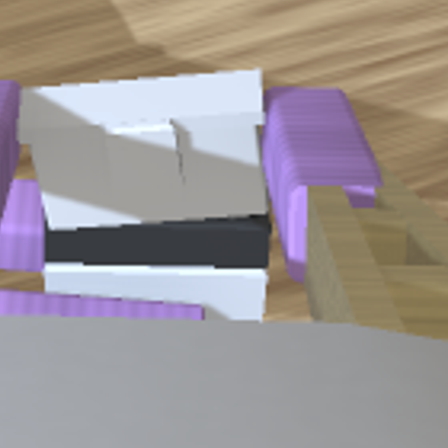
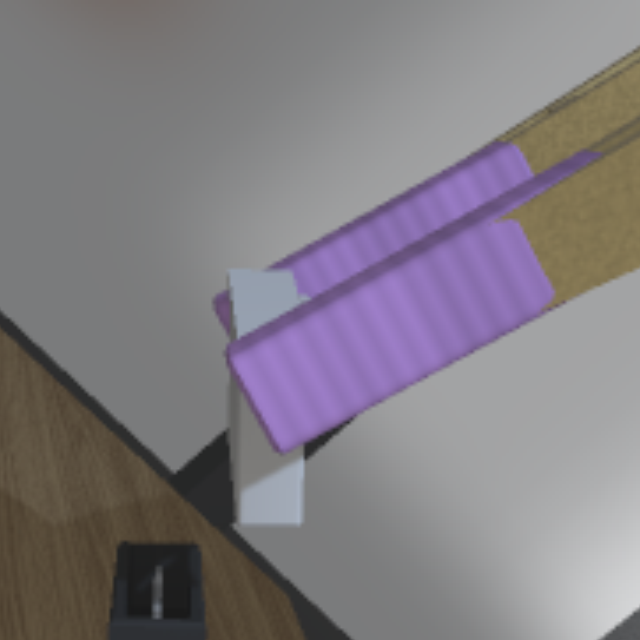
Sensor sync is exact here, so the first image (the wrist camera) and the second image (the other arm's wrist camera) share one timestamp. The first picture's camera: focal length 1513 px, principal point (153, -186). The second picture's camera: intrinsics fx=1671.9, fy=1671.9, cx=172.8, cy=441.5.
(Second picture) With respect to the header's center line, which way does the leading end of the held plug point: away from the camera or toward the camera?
away
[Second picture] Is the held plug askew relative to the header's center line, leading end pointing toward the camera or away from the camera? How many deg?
9° away
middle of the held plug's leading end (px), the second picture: (261, 476)
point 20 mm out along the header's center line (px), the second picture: (162, 363)
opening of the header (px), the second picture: (158, 578)
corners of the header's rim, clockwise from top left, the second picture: (129, 544), (188, 545), (191, 618), (123, 617)
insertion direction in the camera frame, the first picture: [-0.02, 0.82, 0.58]
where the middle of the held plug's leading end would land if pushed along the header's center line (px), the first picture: (156, 261)
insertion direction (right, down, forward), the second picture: [-0.02, 0.98, 0.20]
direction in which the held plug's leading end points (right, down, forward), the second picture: [-0.01, 0.94, 0.34]
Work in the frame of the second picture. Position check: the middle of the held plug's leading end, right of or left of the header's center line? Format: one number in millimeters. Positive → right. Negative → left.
9
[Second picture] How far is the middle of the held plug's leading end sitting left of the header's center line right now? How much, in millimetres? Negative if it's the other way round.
-9
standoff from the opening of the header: 10 mm
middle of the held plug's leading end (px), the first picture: (158, 203)
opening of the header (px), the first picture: (157, 197)
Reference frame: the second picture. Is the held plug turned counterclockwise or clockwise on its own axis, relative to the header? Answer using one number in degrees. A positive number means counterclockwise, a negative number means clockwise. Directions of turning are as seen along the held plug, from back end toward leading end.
0
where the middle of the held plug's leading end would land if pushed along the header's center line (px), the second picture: (258, 580)
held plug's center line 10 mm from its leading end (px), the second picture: (265, 371)
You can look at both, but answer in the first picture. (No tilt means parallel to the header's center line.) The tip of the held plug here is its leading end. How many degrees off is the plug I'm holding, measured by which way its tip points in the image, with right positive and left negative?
8°
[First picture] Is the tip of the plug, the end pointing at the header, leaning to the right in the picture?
Yes
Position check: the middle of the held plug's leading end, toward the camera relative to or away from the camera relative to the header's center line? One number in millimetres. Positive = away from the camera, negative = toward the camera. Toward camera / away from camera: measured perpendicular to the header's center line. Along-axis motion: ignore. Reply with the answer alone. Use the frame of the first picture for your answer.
-9
